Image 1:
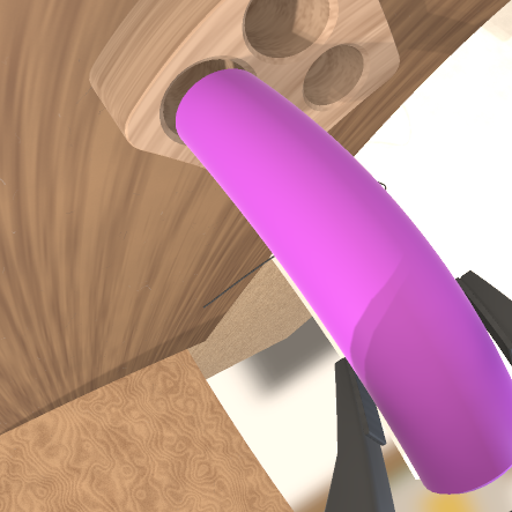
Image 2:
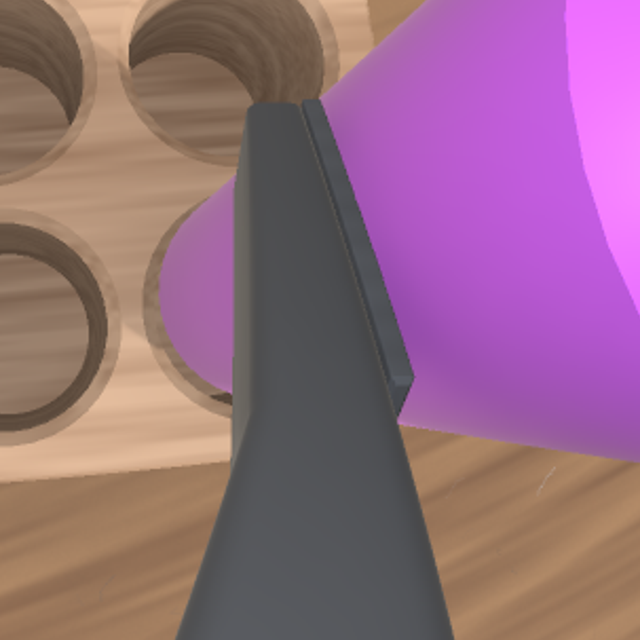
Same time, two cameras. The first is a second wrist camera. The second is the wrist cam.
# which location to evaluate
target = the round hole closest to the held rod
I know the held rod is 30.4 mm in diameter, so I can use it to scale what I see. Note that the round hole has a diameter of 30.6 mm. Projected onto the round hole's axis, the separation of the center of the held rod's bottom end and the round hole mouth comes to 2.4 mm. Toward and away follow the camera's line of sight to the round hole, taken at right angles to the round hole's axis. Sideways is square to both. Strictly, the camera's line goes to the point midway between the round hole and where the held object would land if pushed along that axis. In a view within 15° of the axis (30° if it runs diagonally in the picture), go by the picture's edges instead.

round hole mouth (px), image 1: [211, 103]
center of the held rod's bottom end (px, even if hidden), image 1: [218, 108]
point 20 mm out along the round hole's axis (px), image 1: [245, 133]
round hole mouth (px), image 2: [258, 303]
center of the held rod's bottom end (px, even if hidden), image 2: [261, 292]
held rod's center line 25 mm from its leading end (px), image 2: [305, 279]
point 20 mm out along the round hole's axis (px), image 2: [292, 295]
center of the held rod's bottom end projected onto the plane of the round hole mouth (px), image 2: [257, 293]
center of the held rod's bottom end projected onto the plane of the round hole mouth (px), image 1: [214, 104]
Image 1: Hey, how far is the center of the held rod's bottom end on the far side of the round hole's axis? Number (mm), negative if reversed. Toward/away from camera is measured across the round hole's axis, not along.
1
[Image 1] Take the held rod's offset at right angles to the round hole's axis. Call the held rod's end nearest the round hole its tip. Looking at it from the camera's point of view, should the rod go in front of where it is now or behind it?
front
